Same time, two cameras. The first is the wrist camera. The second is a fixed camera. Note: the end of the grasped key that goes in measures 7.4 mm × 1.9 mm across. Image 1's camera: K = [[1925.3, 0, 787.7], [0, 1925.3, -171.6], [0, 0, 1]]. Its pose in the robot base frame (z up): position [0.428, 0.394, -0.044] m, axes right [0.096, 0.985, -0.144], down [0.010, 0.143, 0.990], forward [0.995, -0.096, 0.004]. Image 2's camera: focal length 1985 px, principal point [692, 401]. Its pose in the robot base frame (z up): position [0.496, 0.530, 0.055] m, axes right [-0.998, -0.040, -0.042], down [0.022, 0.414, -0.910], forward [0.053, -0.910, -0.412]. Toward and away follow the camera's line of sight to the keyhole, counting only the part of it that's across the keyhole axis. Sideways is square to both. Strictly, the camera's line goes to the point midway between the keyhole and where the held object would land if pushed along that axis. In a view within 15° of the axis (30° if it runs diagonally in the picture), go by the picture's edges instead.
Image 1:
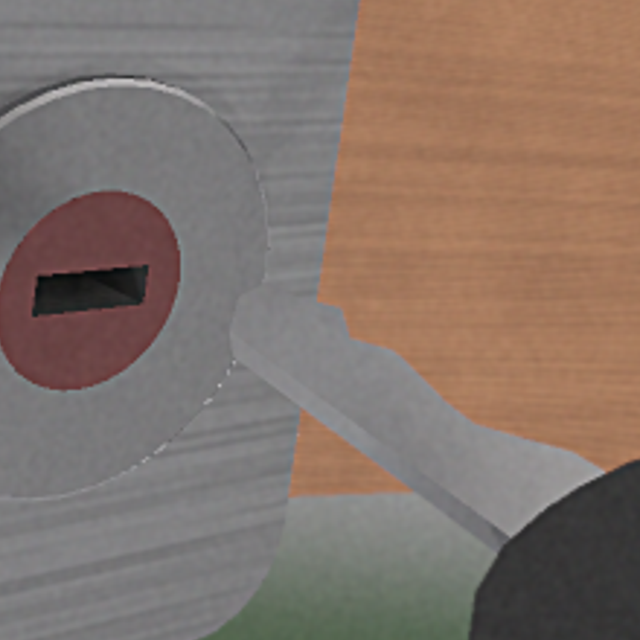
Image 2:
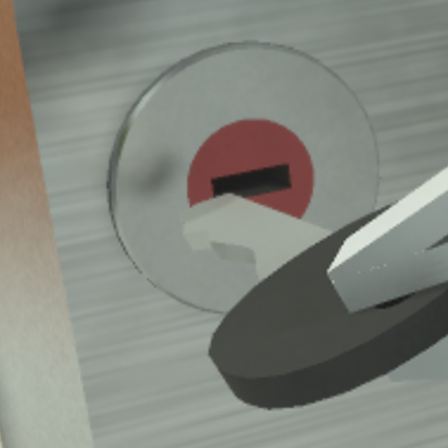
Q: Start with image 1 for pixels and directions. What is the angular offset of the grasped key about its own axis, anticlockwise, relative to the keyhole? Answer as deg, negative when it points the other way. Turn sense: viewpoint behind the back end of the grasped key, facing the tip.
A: 20.9

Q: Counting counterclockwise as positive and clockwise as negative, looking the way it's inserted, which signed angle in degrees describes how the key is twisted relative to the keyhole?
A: 20.9°

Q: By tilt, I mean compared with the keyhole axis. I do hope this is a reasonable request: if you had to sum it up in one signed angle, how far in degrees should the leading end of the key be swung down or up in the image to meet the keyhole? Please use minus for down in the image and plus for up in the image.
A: -6.7°

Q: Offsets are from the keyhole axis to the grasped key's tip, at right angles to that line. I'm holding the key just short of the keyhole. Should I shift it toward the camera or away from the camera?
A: I should shift it toward the camera.

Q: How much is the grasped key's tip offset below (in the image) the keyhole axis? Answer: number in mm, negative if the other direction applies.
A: -4

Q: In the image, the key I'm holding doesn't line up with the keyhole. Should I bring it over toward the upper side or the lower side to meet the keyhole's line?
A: lower
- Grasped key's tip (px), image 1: [254, 301]
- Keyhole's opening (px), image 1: [91, 290]
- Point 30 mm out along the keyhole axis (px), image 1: [373, 431]
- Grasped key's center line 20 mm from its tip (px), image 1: [437, 430]
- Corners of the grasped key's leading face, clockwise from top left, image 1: [238, 296], [267, 282], [269, 306], [241, 320]
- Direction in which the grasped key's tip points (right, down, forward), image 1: [-0.74, -0.24, 0.63]
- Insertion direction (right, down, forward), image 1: [-0.76, -0.11, 0.64]
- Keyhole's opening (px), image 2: [251, 183]
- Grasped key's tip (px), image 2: [192, 217]
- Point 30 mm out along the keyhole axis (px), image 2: [369, 264]
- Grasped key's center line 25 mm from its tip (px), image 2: [281, 256]
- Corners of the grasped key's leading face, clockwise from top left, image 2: [177, 215], [197, 203], [207, 220], [188, 232]
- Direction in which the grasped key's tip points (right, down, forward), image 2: [-0.52, -0.21, 0.83]
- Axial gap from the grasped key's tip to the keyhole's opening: 6 mm
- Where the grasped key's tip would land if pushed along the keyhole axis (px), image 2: [171, 201]
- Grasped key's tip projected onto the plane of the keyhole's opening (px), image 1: [200, 276]
